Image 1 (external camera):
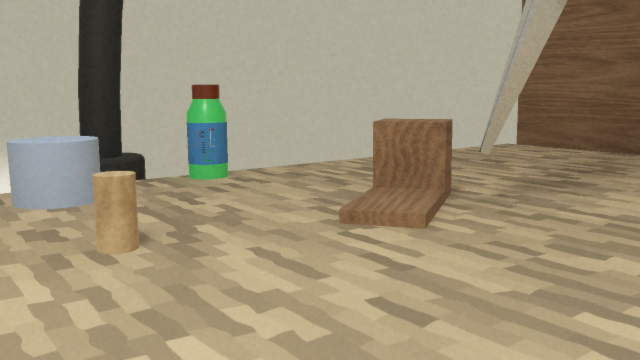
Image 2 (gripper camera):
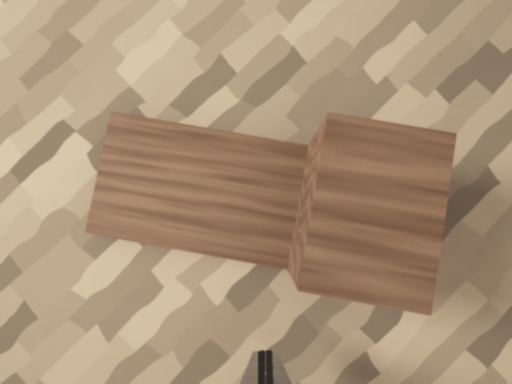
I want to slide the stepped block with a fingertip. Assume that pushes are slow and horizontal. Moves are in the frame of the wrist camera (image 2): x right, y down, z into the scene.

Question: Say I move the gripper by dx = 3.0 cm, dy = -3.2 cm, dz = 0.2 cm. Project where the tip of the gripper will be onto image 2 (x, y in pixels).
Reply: [345, 271]

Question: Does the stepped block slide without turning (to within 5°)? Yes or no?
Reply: No

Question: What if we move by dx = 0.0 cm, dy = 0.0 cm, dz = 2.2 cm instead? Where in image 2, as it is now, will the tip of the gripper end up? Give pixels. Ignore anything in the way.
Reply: [264, 334]

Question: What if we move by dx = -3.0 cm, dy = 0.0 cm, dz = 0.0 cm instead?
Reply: [183, 357]

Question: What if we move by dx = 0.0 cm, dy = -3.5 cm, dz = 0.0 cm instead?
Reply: [265, 264]

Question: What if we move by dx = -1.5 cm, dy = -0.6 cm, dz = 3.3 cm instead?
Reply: [230, 313]

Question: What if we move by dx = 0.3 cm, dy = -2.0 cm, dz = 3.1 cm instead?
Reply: [270, 283]

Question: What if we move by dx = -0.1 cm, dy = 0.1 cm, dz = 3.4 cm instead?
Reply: [262, 326]

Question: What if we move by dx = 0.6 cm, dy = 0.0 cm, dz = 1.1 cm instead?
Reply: [278, 344]
